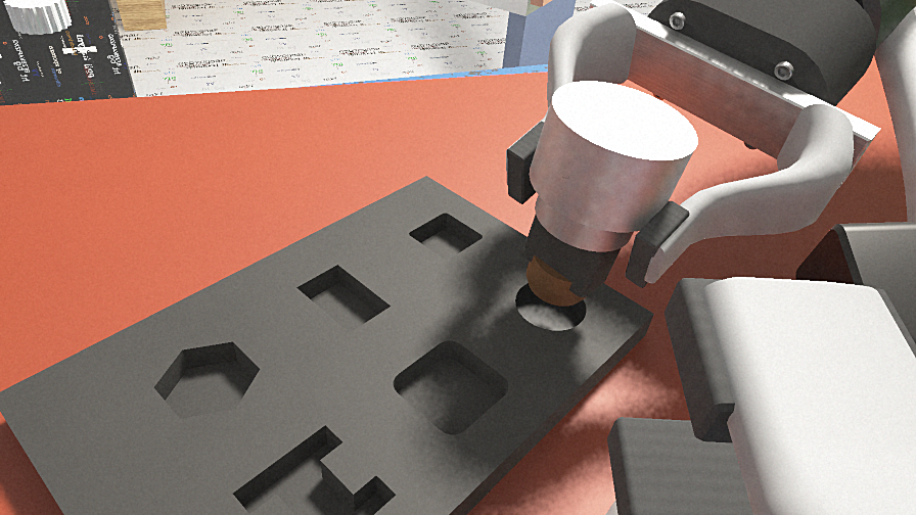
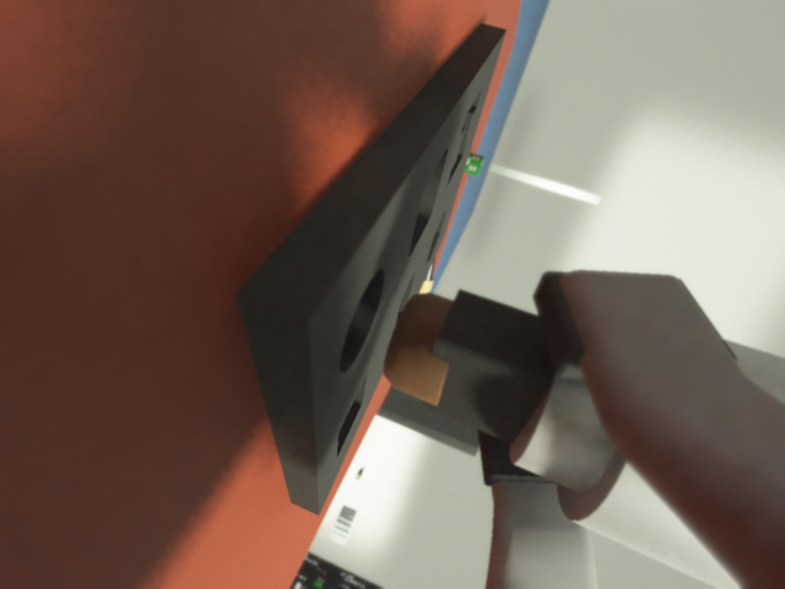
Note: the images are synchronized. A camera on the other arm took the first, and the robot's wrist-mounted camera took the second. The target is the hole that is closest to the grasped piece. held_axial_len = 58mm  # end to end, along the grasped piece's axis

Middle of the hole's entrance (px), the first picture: (550, 304)
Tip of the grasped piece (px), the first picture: (555, 285)
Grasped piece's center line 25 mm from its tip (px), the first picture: (581, 222)
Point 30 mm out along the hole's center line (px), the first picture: (569, 229)
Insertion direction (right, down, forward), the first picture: [-0.08, 0.75, 0.65]
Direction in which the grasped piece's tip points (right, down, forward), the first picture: [-0.19, 0.73, 0.65]
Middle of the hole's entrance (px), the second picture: (363, 321)
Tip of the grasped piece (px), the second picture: (401, 335)
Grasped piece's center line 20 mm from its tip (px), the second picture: (500, 373)
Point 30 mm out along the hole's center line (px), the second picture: (508, 376)
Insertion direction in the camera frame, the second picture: [-0.93, -0.34, 0.14]
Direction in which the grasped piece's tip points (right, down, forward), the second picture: [-0.91, -0.33, 0.25]
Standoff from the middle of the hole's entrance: 8 mm
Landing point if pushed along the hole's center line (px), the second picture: (363, 320)
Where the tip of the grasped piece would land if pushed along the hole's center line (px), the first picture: (551, 304)
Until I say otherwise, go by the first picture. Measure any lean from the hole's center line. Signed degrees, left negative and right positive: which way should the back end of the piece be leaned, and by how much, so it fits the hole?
-7°
